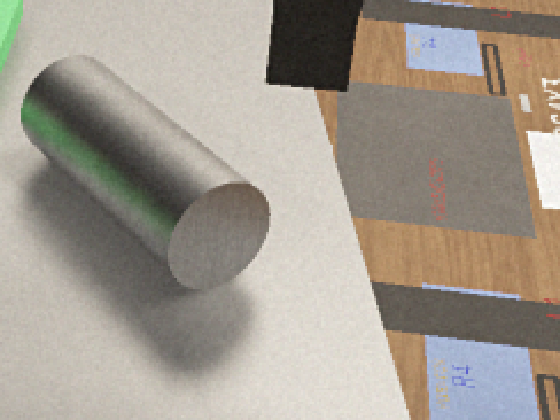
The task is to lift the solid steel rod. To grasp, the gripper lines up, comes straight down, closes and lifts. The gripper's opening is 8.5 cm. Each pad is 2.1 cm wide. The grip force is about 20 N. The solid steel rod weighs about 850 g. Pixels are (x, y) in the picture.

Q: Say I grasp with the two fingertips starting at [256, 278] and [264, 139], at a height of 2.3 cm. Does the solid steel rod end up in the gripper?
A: No.
